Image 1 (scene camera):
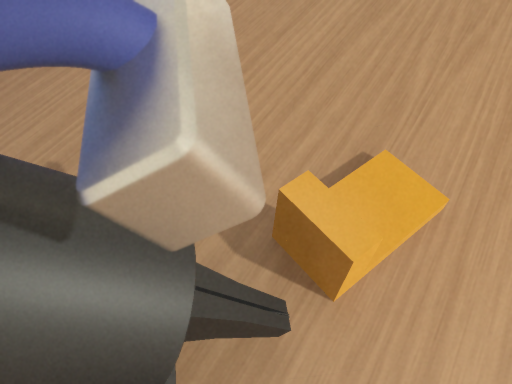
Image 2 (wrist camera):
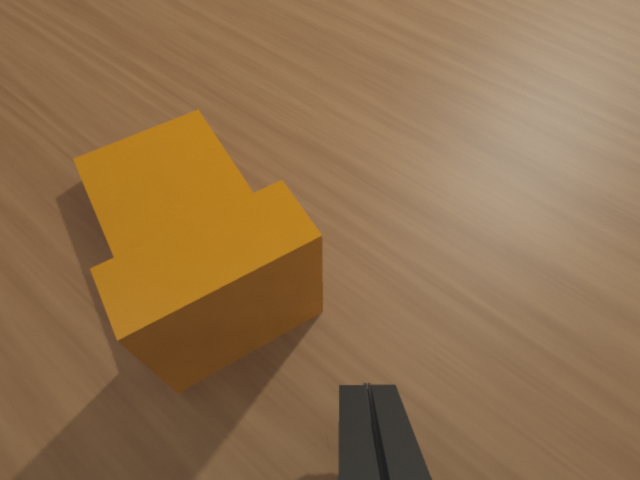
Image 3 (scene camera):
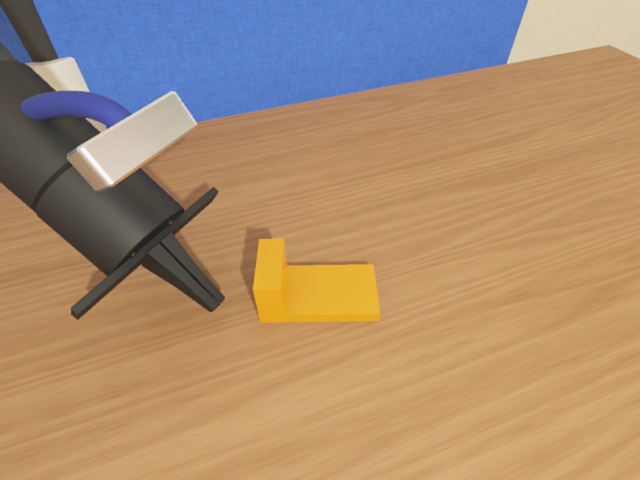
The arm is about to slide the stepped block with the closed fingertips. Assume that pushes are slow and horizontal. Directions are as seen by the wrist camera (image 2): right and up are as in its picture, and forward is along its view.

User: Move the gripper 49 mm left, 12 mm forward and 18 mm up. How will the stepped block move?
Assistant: It slides, and turns clockwise by about 25° (seen from above).

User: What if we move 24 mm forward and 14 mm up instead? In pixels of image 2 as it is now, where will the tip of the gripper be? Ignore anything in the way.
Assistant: (358, 318)

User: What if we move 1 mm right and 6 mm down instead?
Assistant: (372, 422)
